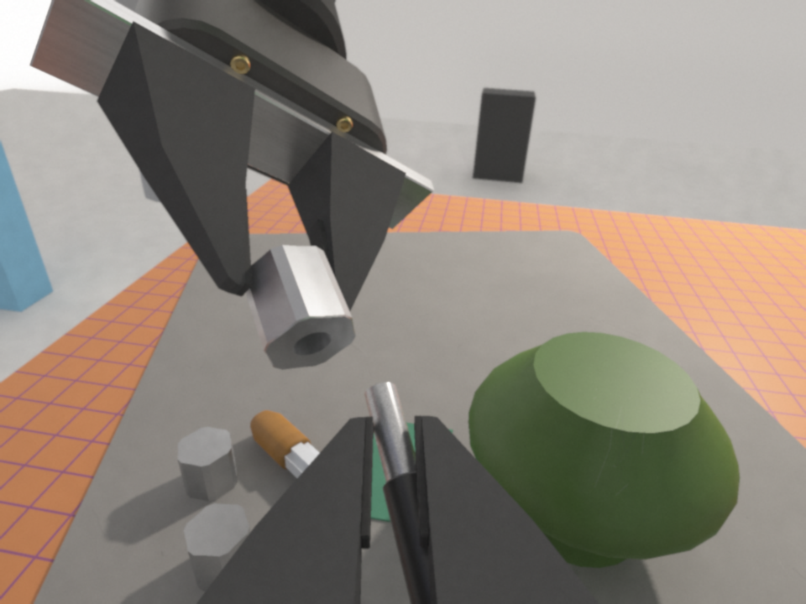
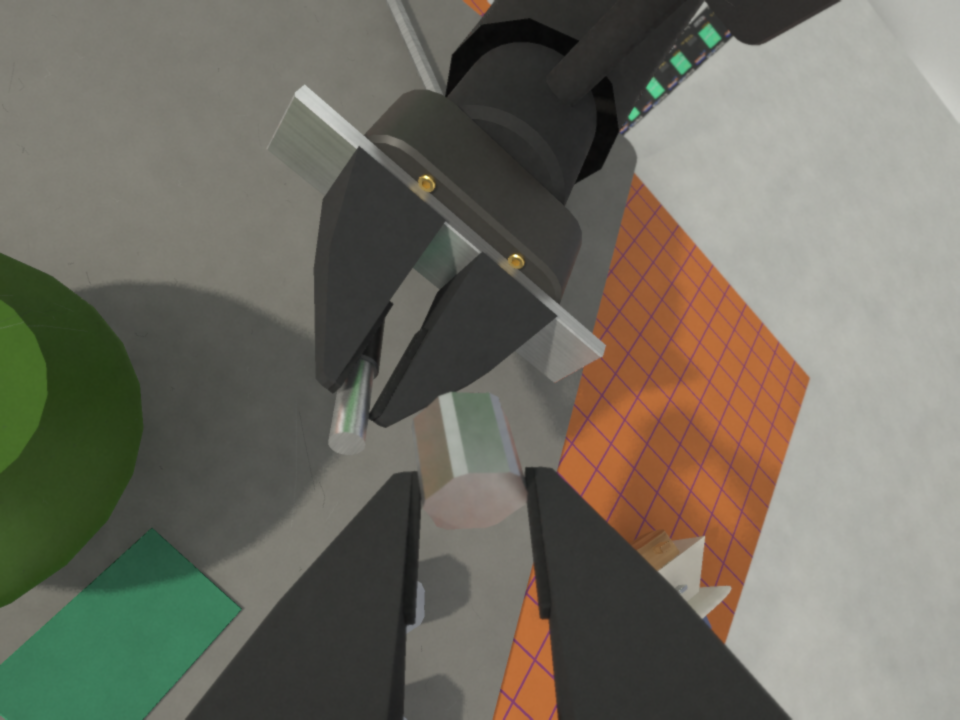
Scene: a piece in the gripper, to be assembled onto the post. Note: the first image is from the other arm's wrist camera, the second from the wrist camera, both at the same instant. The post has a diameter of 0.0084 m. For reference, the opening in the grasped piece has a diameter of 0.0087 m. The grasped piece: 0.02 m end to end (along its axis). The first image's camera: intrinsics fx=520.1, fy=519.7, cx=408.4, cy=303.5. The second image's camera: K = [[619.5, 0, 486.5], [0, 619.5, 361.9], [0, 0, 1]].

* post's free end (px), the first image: (380, 391)
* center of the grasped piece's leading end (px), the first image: (312, 343)
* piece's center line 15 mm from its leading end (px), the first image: (293, 291)
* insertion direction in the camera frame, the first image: [0.27, 0.77, -0.58]
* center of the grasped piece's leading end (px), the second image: (460, 421)
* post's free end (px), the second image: (346, 443)
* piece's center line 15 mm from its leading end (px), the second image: (472, 479)
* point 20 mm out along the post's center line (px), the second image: (335, 520)
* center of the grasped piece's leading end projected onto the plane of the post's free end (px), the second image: (460, 413)
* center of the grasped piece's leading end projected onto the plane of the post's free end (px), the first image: (314, 353)

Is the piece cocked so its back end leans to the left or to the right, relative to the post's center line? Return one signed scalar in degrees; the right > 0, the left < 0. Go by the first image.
-7.8

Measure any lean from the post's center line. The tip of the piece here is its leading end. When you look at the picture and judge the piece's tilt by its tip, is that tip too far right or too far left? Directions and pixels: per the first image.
The tip is too far right.

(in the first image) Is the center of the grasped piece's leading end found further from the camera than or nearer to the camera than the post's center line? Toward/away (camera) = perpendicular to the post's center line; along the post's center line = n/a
nearer

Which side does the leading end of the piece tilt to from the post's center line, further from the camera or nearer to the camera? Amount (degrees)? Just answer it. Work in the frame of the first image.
4.6° further

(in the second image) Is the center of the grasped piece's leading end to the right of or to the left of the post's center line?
right

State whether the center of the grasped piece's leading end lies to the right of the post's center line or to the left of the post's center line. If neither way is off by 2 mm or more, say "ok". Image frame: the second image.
right
